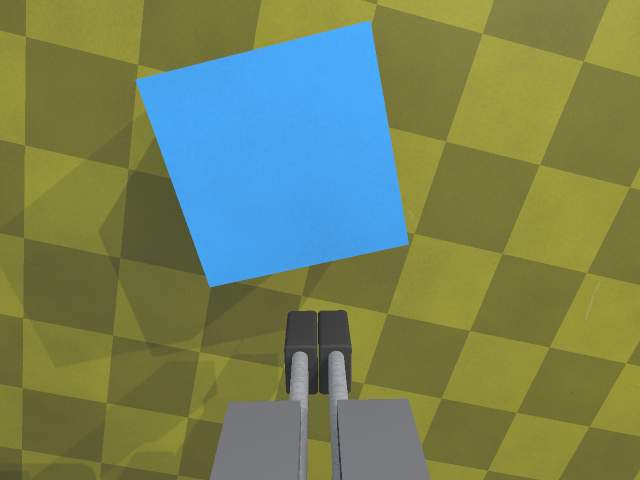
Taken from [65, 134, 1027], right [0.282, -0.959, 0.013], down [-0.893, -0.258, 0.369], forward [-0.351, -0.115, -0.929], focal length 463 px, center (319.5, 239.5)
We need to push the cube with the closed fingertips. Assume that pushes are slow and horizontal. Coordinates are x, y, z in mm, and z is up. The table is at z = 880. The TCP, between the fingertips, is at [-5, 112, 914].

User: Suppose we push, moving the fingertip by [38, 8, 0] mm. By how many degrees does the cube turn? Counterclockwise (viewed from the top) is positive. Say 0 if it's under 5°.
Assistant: 6

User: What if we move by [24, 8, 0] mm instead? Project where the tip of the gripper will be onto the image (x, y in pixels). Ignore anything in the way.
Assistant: [314, 253]

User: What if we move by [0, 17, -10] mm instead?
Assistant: [264, 301]

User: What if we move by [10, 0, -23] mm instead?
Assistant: [325, 268]

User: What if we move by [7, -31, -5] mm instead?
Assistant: [424, 328]

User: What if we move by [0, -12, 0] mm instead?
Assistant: [358, 342]
